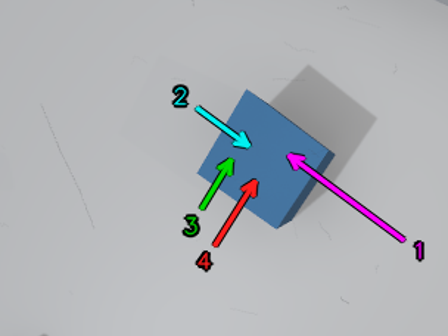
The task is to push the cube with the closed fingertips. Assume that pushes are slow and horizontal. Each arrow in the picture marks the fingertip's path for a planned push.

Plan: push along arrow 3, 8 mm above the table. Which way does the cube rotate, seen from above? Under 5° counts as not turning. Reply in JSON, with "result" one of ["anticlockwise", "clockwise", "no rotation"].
{"result": "clockwise"}
